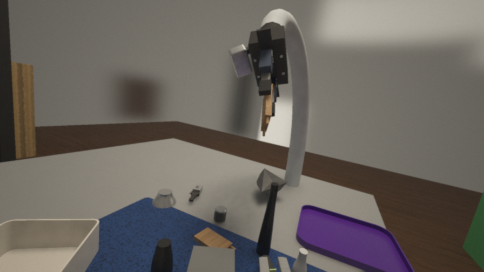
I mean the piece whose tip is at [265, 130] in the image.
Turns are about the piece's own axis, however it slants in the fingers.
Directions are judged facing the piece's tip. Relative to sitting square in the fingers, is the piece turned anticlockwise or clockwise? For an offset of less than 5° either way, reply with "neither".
clockwise

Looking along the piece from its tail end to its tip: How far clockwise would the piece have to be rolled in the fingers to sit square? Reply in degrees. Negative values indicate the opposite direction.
20
